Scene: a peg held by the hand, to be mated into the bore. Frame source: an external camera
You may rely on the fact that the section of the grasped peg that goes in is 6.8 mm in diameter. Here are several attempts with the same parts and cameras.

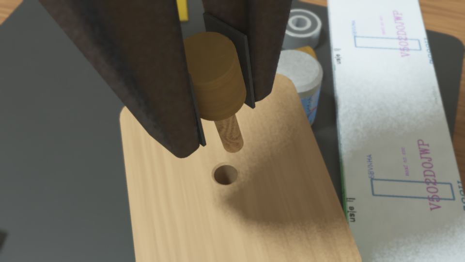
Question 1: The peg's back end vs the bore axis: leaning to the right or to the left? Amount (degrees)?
6 degrees left
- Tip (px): [233, 143]
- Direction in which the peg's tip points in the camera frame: [0.15, 0.48, 0.87]

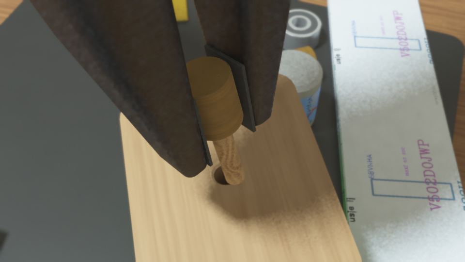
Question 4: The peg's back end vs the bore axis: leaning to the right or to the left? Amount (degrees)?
8 degrees left
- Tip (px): [235, 176]
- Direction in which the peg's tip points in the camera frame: [0.20, 0.64, 0.74]

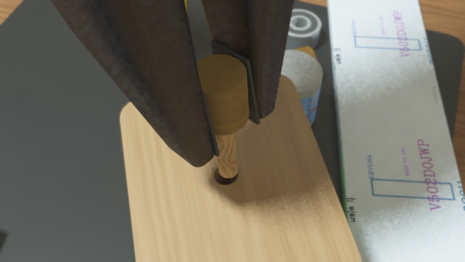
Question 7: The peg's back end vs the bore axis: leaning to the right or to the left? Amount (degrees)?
0 degrees
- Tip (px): [228, 170]
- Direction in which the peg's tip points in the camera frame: [0.06, 0.63, 0.77]

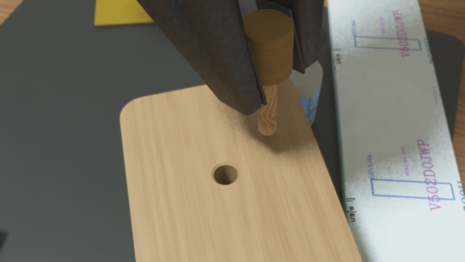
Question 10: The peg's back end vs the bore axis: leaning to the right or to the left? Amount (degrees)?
1 degree right
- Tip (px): [267, 128]
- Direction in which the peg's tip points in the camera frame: [0.04, 0.67, 0.74]

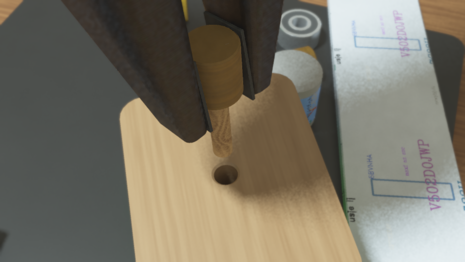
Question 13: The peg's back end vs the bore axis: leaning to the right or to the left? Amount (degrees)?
0 degrees
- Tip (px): [222, 149]
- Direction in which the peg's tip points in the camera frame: [0.06, 0.63, 0.77]

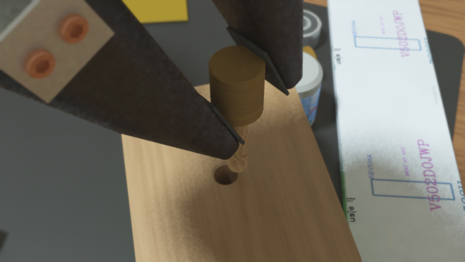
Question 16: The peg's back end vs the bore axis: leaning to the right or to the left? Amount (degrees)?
3 degrees right
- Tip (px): [237, 164]
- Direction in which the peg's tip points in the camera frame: [0.01, 0.66, 0.75]

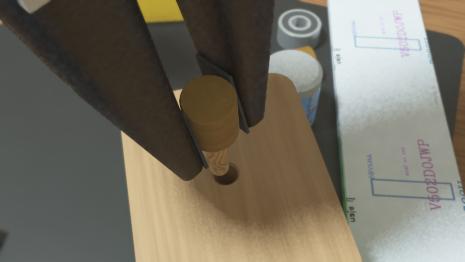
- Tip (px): [219, 166]
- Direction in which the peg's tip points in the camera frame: [0.05, 0.46, 0.88]

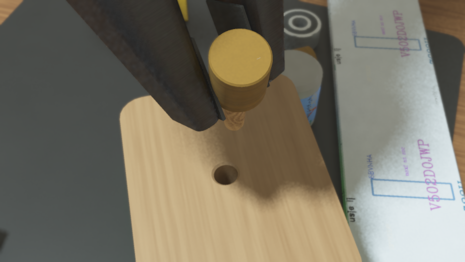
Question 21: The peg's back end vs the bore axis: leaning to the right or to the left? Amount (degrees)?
3 degrees right
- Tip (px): [234, 121]
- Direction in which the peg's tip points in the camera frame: [-0.03, 0.33, 0.94]
